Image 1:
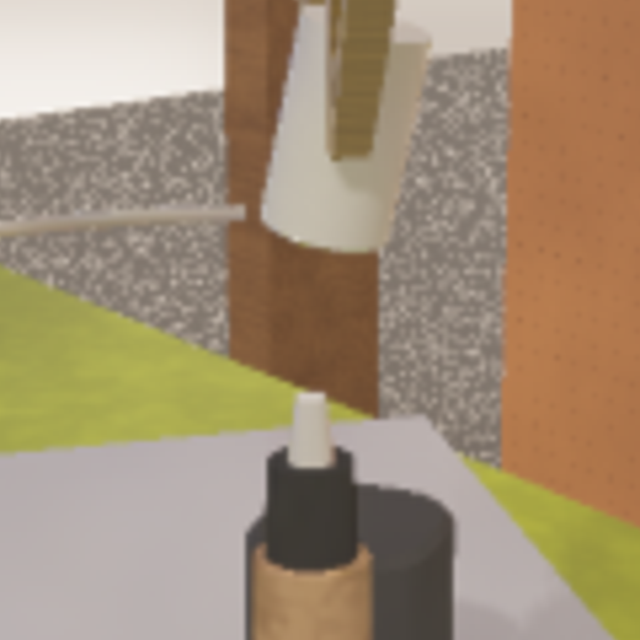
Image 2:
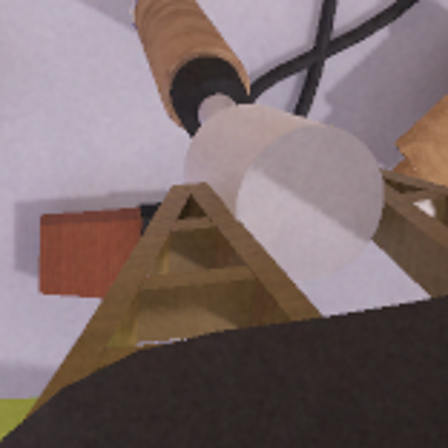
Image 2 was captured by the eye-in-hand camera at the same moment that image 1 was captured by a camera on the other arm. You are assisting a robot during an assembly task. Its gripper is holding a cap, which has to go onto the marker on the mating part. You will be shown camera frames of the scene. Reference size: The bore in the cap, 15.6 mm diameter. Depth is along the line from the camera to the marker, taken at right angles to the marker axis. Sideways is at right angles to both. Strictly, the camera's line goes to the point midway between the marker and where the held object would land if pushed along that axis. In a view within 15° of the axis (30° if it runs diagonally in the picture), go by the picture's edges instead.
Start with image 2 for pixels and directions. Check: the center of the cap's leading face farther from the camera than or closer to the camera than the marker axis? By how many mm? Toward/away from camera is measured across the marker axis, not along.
2.5 mm closer
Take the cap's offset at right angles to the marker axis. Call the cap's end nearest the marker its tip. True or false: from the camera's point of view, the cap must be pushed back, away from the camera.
True
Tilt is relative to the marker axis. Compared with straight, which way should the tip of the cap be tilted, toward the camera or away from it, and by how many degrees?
Toward the camera, 7.3°
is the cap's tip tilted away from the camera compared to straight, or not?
yes
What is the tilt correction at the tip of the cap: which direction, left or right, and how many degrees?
Right, 9.4°
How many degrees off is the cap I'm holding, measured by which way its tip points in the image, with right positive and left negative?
-9.4°
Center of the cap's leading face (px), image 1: (324, 228)
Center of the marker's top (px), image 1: (310, 396)
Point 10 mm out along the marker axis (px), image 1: (310, 330)
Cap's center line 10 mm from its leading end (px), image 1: (338, 162)
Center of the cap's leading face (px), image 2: (245, 166)
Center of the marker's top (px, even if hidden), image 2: (226, 129)
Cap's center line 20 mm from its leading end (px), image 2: (286, 189)
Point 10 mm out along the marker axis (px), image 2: (235, 148)
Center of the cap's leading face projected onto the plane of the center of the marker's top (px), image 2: (220, 117)
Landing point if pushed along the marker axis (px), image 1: (324, 392)
